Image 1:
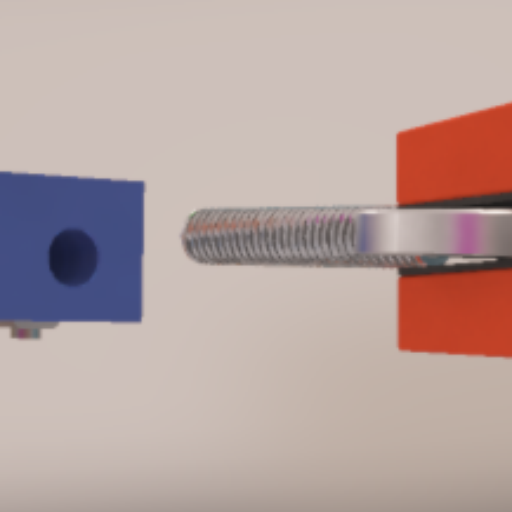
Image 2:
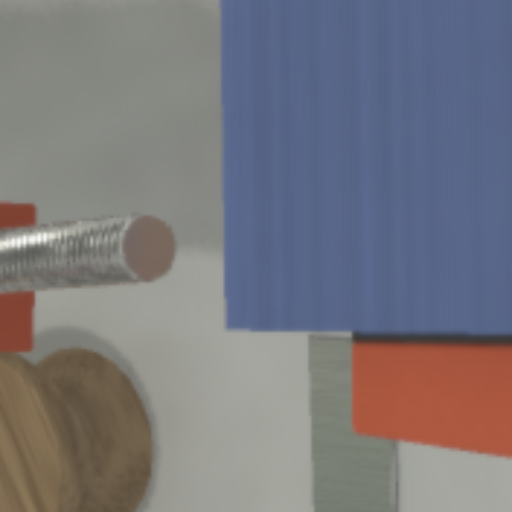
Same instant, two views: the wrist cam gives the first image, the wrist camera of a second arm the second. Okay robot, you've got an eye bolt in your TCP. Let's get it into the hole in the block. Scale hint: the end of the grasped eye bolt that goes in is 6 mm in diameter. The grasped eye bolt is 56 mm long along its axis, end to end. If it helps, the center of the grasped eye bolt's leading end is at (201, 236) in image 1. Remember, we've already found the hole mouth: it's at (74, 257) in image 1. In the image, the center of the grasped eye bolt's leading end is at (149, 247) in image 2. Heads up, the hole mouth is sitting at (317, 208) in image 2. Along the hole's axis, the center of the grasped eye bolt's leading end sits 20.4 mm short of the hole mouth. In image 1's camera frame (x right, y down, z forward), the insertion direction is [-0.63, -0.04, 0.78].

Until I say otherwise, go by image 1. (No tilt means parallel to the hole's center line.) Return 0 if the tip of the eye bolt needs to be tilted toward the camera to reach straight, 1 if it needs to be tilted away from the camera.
1
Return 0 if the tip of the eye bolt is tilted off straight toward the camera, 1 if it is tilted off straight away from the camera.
0
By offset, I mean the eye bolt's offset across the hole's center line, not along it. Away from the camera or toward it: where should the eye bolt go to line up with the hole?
Toward it
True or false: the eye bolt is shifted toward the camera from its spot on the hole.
False
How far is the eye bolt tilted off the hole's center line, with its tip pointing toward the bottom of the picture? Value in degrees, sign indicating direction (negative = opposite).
-1
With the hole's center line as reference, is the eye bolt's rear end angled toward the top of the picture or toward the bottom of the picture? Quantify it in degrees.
Down, 1°
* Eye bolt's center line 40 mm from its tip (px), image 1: (481, 237)
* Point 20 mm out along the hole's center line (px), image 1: (178, 256)
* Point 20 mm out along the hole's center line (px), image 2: (172, 216)
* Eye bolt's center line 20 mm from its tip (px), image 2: (30, 258)
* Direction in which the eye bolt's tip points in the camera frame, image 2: [0.58, -0.06, -0.81]
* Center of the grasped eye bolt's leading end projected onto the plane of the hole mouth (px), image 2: (296, 241)
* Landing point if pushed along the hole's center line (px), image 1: (94, 239)
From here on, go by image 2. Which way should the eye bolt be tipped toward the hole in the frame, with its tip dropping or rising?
dropping
